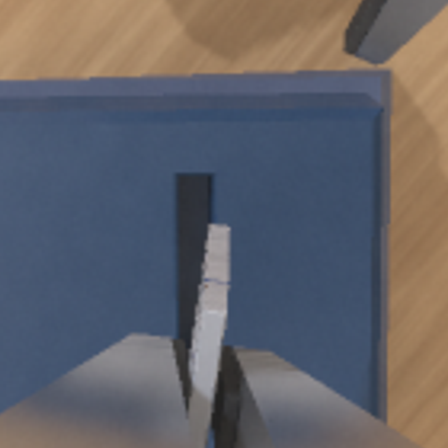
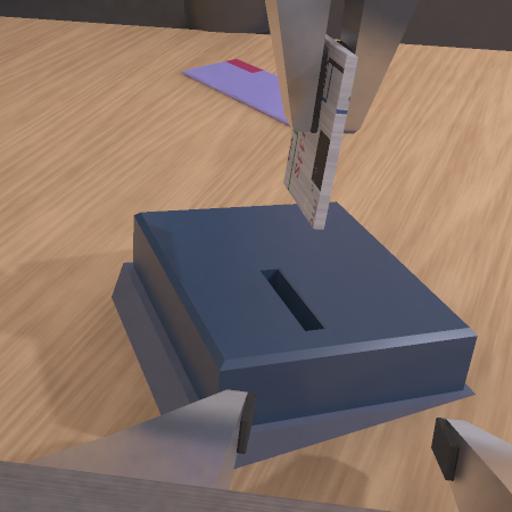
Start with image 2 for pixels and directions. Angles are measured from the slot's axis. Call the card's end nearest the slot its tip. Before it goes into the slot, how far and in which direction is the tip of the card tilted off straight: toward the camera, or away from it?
3° toward the camera
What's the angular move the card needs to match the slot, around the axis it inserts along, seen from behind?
9 degrees counterclockwise
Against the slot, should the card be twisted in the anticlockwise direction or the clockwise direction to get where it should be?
anticlockwise
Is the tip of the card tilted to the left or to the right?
The tip is tilted to the left.
